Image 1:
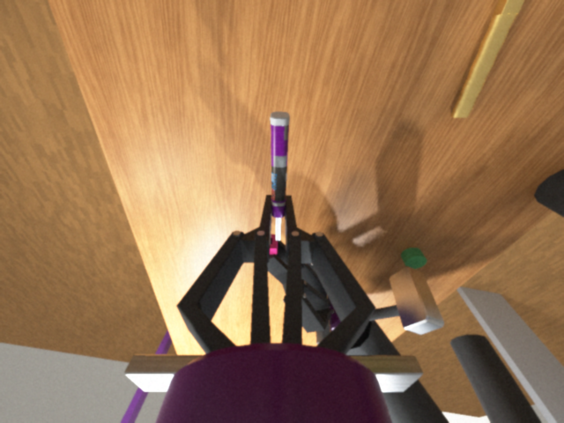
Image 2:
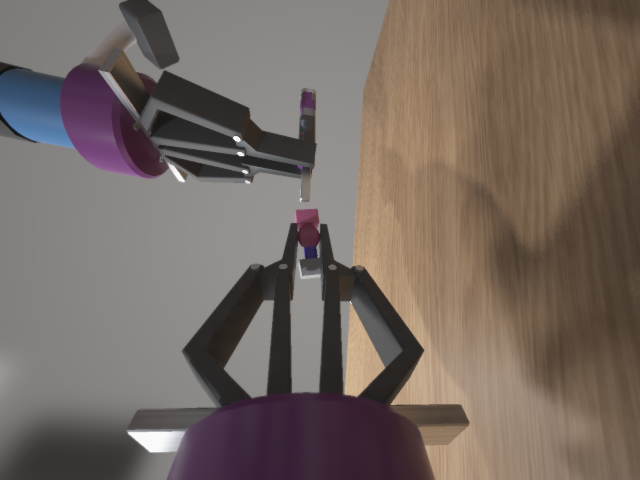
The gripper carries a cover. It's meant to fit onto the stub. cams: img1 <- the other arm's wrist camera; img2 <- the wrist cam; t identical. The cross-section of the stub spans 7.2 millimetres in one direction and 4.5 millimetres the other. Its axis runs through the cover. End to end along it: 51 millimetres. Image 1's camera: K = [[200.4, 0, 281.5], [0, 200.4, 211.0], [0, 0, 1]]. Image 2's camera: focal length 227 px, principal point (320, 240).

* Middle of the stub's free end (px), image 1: (278, 237)
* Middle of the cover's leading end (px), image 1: (270, 240)
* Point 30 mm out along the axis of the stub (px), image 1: (277, 256)
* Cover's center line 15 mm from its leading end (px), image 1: (270, 248)
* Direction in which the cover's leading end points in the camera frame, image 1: [0.02, -0.67, -0.74]
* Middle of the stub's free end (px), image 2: (305, 200)
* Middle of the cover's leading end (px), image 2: (306, 213)
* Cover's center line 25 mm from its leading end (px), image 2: (309, 242)
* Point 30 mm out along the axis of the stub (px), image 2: (304, 237)
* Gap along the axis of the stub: 6 mm
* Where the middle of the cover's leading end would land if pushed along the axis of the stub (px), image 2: (306, 205)
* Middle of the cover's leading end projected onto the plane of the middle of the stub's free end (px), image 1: (269, 236)
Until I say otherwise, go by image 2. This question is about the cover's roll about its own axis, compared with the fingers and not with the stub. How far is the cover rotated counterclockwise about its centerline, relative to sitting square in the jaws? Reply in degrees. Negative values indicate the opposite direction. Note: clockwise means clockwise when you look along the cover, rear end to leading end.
-5
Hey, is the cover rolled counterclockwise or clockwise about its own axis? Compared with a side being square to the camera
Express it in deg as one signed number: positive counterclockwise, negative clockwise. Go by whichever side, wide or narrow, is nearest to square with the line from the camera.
-7
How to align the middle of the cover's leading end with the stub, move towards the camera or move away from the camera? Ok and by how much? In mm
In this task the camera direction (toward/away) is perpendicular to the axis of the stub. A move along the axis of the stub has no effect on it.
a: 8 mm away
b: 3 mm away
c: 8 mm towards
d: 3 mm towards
c
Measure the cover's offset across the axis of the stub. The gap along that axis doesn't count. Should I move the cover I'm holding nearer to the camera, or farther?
I should move it nearer.
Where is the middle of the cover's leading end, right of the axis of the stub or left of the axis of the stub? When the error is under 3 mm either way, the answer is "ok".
ok
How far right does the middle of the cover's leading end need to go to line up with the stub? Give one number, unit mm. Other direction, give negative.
-1
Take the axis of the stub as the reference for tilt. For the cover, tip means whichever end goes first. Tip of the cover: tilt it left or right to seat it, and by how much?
Right by 7°
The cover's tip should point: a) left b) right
b
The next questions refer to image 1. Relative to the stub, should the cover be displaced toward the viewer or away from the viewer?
Toward the viewer
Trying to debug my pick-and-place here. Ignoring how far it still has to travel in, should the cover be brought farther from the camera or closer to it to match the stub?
Closer
